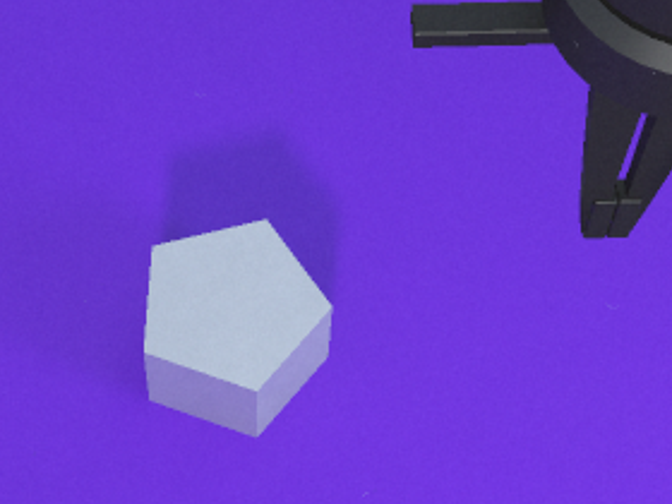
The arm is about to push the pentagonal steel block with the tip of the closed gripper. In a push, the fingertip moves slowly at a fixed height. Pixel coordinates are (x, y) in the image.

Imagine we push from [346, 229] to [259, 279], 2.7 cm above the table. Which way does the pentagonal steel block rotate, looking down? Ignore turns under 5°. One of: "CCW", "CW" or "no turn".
CCW
